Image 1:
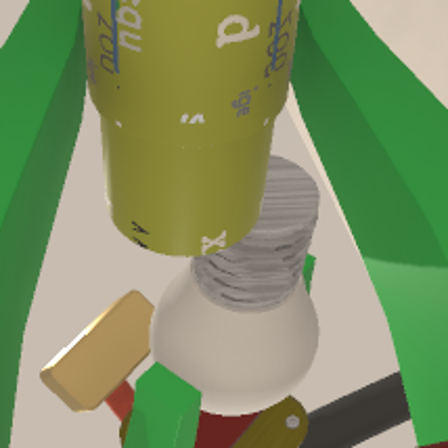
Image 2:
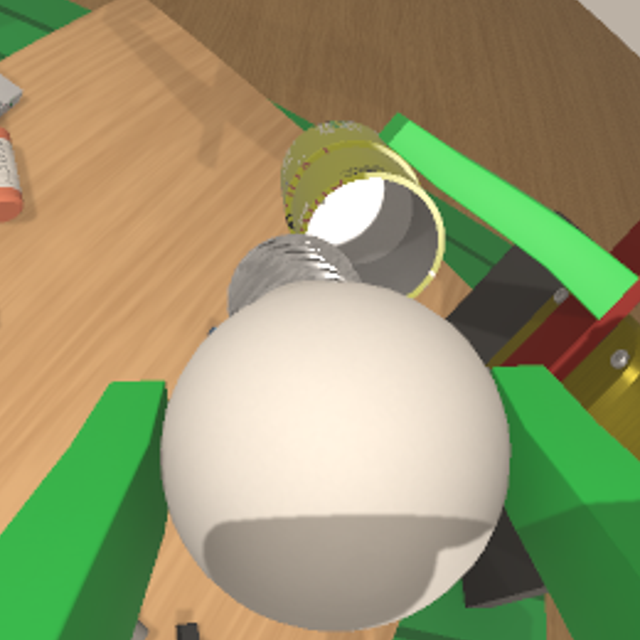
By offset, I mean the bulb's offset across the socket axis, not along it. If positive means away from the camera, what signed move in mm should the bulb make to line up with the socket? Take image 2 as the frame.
-2.9 mm

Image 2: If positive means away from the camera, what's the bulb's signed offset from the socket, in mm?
+2.9 mm

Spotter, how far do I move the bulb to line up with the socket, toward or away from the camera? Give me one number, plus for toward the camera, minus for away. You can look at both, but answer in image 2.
+2.9 mm

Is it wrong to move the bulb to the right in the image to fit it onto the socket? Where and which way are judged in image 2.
No

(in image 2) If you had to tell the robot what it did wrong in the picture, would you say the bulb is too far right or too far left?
I'd say it's too far left.

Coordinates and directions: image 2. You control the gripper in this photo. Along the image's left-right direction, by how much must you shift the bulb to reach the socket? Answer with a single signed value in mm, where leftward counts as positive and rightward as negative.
-17.5 mm

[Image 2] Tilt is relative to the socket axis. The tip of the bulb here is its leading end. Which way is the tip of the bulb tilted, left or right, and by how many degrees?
Left, 2 degrees

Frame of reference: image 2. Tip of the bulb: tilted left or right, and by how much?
Left by 2°
